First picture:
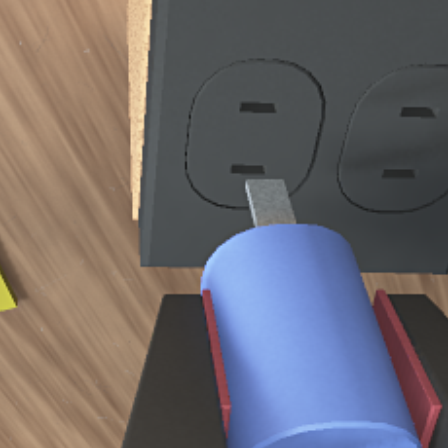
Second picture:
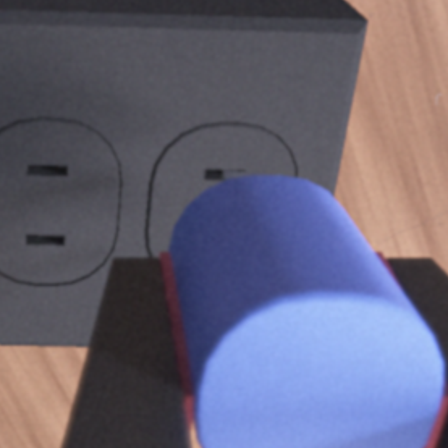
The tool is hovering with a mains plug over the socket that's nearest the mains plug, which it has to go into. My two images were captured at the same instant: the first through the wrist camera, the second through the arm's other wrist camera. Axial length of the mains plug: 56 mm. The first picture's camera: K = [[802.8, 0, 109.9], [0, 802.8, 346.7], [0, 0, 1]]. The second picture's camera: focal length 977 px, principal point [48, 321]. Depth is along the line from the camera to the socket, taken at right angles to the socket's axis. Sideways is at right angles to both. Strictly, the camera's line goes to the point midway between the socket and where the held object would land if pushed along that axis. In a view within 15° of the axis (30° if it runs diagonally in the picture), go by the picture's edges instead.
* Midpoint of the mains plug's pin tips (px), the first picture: [258, 210]
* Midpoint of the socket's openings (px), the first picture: [253, 139]
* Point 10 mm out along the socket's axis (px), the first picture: [260, 167]
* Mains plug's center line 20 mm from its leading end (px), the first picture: [278, 289]
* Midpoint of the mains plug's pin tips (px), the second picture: [239, 215]
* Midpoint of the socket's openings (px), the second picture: [220, 210]
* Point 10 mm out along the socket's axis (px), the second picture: [229, 236]
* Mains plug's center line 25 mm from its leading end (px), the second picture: [267, 281]
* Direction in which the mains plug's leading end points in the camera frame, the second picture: [0.04, -0.44, 0.90]
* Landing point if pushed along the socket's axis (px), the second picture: [224, 177]
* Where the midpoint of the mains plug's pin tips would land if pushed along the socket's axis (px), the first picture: [248, 167]
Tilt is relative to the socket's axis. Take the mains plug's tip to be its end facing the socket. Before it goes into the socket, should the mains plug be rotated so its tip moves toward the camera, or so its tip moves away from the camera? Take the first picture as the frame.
It should be rotated so its tip moves away from the camera.
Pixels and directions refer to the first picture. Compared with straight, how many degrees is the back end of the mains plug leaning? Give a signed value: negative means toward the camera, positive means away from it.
+6°
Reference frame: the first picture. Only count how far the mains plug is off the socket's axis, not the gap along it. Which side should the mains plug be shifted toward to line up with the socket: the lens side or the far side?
the lens side
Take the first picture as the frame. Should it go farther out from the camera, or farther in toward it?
Farther in toward the camera, 5.5 mm.
